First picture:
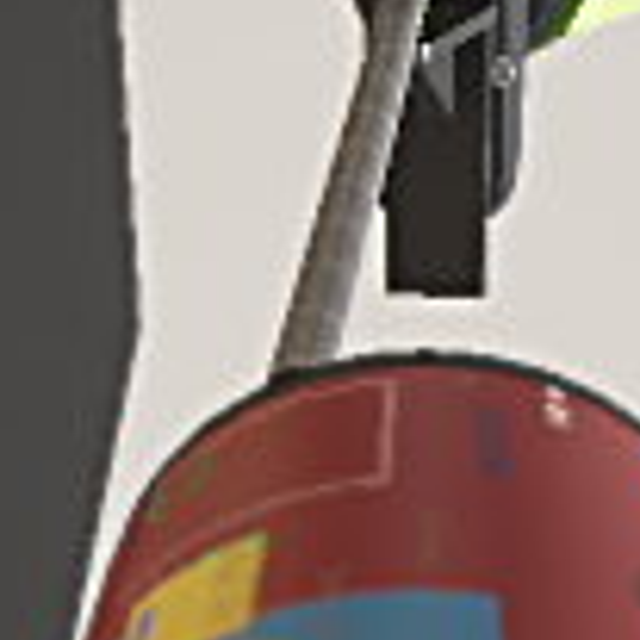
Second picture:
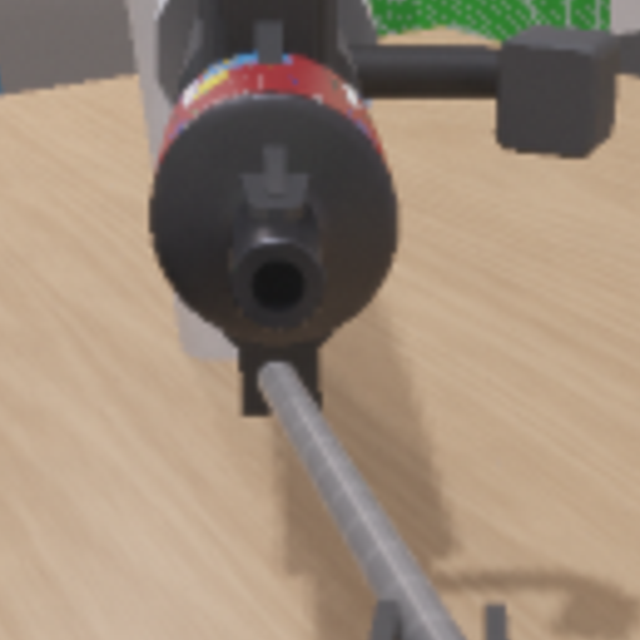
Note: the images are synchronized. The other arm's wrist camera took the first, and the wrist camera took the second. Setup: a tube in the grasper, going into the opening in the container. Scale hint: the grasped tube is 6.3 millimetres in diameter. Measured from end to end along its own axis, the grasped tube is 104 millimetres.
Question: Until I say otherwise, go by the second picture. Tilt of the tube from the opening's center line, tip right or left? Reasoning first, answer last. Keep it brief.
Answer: Tip at (276, 380)
50 mm back along its center line: (342, 490)
If it were straight, that would be at (282, 523)
The difference has a component of 61.8 px right
At about 7.6 px/mm, that's 61.8 / 7.6 = 8.1 mm
Its back end leans asin(8.1 / 50) = 9° that way, so its tip points left
Answer: Left
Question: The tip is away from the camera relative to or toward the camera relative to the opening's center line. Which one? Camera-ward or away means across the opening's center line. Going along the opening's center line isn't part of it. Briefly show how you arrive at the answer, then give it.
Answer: The second picture: tip at (276, 380), opening at (278, 286)
The first picture: tip at (296, 394), opening at (429, 428)
Let g be the gap along the axis, d the offset away from the second picture's camera, and s the offset to the right in the second picture
s ≈ -0.9 mm
In the second picture it looks 14.8 mm out along the axis: 0.31 g + 0.95 d + 0.01 s = 14.8
In the first picture it looks 3.0 mm out along the axis: 0.44 g - 0.01 d + 0.9 s = 3.0
Solving: g = 8.9 mm, d = 12.7 mm
Answer: Away
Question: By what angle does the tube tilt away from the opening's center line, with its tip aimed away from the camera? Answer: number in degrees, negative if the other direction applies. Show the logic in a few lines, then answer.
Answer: Tip at (276, 380)
50 mm back along its center line: (342, 490)
If it were straight, that would be at (282, 523)
The difference has a component of 27.4 px toward the camera
At about 6.77 px/mm, that's 27.4 / 6.77 = 4.0 mm
Its back end leans asin(4.0 / 50) = 5° that way, so its tip points away from the camera
Answer: 5
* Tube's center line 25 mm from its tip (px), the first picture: (332, 262)
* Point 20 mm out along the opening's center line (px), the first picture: (431, 341)
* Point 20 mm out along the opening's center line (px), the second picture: (280, 328)
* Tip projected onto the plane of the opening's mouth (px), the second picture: (276, 360)
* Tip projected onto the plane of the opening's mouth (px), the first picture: (288, 435)
